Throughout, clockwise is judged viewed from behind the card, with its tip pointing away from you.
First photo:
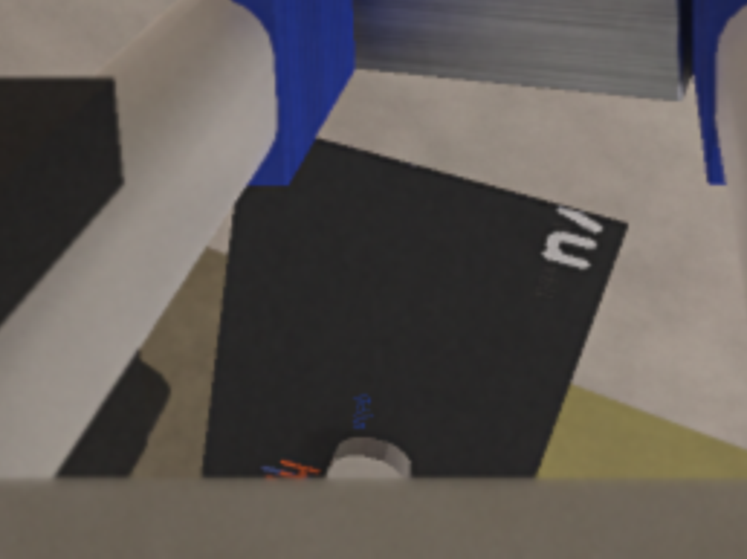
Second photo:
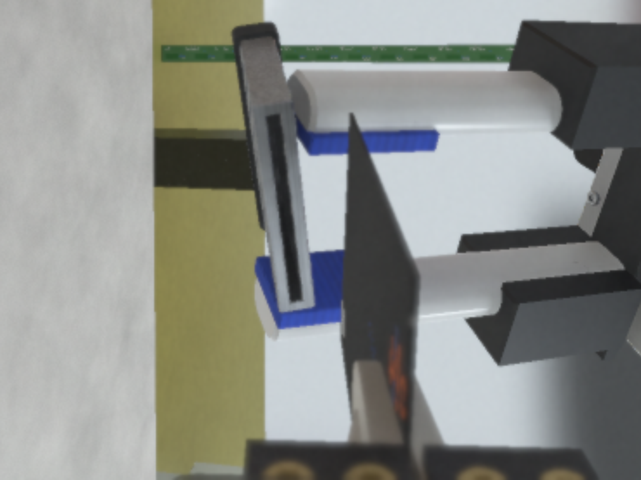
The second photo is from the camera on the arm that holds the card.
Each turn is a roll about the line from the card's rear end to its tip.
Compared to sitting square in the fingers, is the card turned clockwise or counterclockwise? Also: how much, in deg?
0°
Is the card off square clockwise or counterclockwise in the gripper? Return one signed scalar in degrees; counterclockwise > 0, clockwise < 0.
0
